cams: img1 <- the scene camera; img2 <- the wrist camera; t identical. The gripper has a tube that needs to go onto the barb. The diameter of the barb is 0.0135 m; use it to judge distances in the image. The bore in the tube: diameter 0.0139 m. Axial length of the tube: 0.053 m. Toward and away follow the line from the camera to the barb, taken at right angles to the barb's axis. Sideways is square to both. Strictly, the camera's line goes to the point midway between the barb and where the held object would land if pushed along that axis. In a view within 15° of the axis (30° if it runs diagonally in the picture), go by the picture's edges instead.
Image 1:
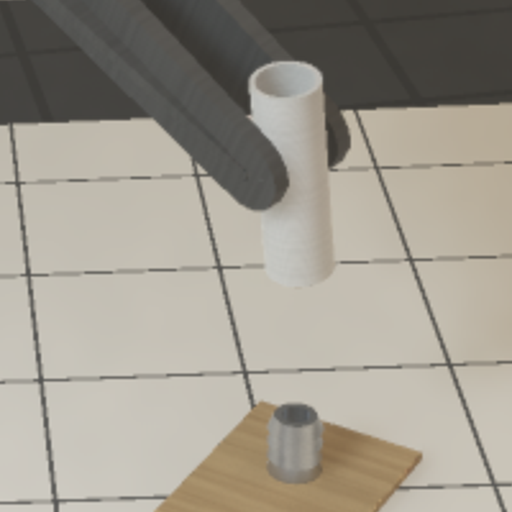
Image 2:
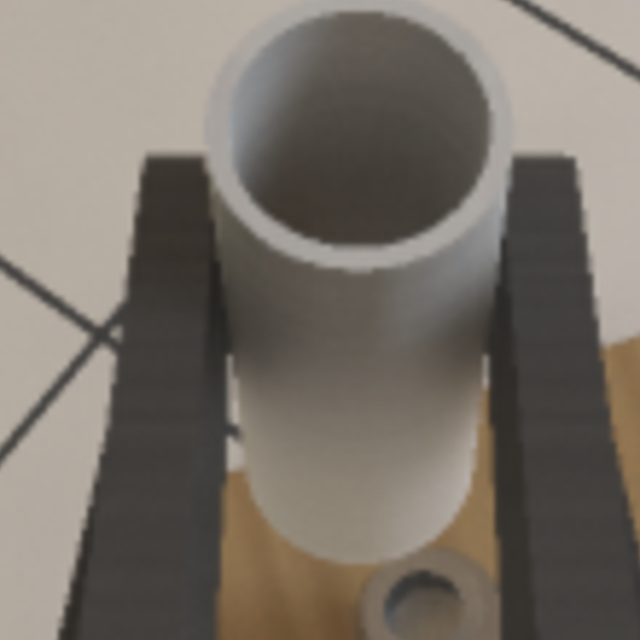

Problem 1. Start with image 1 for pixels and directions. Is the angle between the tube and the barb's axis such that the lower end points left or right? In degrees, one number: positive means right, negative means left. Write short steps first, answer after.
Lower end at (300, 267)
50 mm back along its center line: (286, 89)
If it were straight, that would be at (305, 78)
The difference has a component of 18.9 px left
At about 4.47 px/mm, that's 18.9 / 4.47 = 4.2 mm
Its rear end leans asin(4.2 / 50) = 5° that way, so its lower end points right
So: 5
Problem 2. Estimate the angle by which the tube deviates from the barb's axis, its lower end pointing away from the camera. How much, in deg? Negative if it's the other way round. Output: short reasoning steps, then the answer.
If it were straight, the tube would be seen about 59° from end-on
It's seen about 54° from end-on
Its rear end leans 59 - 54 = 5° closer to the camera, so its lower end points farther from the camera
So: 5
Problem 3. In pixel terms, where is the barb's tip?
(295, 414)
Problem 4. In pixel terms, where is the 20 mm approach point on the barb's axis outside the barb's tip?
(298, 344)
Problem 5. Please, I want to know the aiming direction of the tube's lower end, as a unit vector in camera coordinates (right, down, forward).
[0.15, 0.85, 0.50]
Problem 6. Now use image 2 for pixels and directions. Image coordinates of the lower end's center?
(359, 455)
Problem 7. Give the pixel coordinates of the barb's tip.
(423, 609)
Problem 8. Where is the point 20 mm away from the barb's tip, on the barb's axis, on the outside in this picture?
(395, 541)
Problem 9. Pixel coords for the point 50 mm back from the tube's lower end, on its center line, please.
(359, 148)
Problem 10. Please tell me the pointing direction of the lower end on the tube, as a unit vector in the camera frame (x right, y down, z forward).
[0.00, 0.41, 0.91]
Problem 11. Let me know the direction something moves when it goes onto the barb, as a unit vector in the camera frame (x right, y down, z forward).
[0.13, 0.40, 0.91]
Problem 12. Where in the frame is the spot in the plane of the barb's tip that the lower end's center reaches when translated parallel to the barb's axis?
(423, 610)
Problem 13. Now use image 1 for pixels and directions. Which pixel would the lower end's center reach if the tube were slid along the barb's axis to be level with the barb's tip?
(295, 414)
